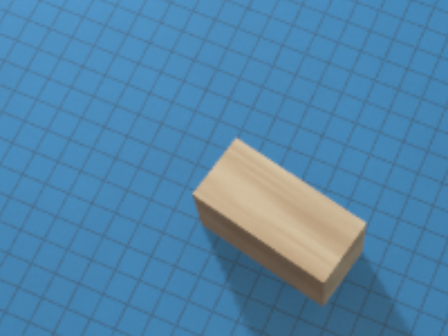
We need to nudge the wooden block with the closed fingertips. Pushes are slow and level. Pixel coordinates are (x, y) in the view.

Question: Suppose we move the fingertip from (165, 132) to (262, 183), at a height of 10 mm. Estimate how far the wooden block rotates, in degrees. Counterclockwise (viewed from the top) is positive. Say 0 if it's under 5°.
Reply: -21
